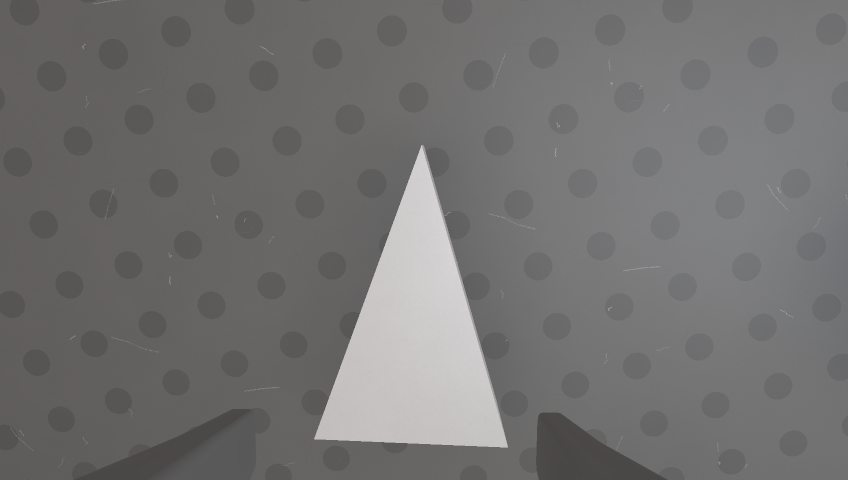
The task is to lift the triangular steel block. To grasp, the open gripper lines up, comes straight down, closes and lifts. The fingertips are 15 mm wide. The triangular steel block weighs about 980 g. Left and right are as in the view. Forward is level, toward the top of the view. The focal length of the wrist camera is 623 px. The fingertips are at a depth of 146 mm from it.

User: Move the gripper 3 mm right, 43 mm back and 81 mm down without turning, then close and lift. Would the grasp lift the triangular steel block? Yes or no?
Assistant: No
